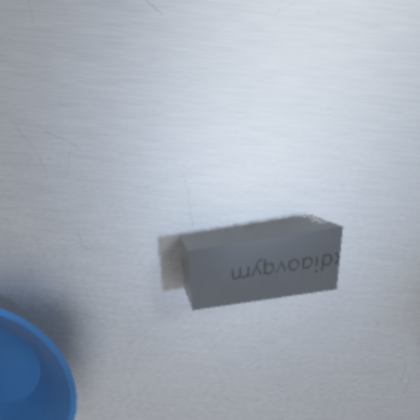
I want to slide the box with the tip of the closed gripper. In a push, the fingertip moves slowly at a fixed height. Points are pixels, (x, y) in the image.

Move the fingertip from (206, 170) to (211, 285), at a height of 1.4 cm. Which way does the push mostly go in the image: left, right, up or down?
down

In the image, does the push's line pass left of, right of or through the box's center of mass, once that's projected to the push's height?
Left of it

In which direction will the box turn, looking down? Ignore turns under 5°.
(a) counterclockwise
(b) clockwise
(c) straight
a
